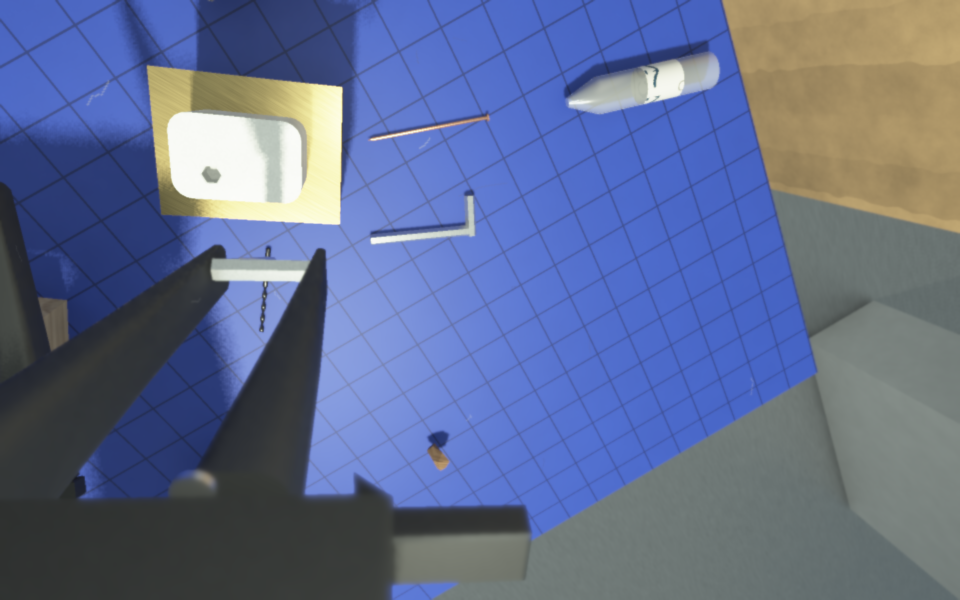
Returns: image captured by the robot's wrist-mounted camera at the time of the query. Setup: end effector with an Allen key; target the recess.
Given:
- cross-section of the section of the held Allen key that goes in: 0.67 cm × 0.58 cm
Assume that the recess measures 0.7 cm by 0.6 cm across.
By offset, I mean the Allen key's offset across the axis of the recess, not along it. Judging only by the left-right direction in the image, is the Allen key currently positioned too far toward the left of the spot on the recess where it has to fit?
No
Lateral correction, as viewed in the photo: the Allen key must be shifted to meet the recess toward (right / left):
Left
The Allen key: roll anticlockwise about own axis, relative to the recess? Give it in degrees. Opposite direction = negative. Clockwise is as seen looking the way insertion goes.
+1
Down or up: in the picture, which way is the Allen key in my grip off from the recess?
down
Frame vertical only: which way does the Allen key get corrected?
Toward the top
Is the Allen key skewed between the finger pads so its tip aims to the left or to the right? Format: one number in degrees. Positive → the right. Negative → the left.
-4
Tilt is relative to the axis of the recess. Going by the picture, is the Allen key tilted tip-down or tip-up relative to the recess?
tip-down
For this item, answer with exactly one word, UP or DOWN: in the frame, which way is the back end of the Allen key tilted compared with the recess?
UP
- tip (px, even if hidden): (270, 264)
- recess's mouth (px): (211, 174)
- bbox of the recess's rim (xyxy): [201, 166, 220, 183]
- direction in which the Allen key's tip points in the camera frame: [-0.19, -0.09, 0.98]
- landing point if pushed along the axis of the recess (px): (273, 257)
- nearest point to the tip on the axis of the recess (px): (205, 178)
